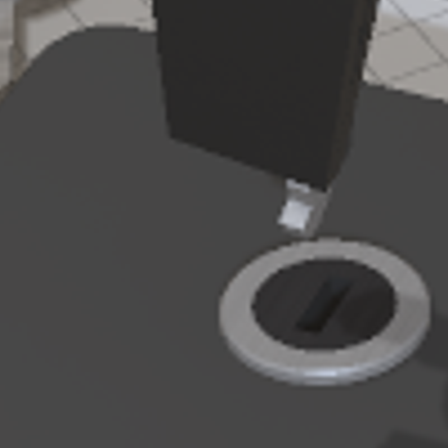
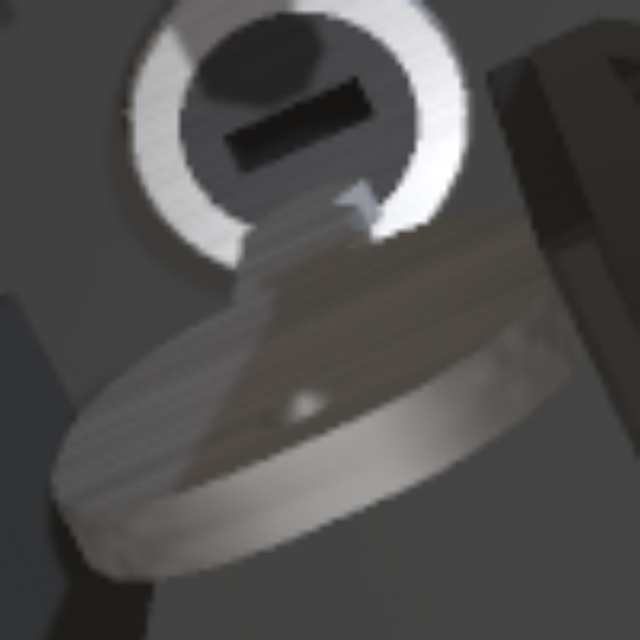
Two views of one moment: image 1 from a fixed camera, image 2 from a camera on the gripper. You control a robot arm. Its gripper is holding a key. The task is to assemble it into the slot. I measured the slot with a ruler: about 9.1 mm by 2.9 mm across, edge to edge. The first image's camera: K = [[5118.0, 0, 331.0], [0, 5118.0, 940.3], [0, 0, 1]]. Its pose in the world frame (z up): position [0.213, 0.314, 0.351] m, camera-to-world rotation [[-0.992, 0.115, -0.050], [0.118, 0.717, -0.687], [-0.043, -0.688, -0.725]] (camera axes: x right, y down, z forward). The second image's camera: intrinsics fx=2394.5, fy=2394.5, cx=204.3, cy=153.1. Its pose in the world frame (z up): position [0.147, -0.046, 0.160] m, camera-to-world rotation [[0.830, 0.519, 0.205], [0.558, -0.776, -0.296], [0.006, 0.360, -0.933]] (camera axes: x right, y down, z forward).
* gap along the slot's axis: 9.1 mm
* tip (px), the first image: (302, 228)
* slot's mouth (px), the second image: (299, 126)
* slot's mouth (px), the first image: (324, 304)
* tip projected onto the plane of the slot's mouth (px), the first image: (306, 299)
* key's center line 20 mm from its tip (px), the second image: (319, 312)
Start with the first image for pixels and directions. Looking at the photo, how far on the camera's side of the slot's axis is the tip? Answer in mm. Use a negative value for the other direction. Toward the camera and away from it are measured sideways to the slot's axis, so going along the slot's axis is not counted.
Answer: -0.9
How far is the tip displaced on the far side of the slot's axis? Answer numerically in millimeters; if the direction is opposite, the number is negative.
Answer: 0.9
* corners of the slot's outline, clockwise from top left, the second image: (222, 135), (357, 76), (376, 116), (241, 175)
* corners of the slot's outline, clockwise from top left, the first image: (330, 274), (355, 280), (319, 334), (293, 328)
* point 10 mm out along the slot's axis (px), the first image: (320, 225)
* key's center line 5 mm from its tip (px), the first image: (306, 190)
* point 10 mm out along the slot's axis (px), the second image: (306, 187)
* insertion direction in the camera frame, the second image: [-0.01, -0.36, 0.93]
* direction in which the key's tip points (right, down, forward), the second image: [0.05, -0.23, 0.97]
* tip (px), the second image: (320, 209)
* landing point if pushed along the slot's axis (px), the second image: (312, 153)
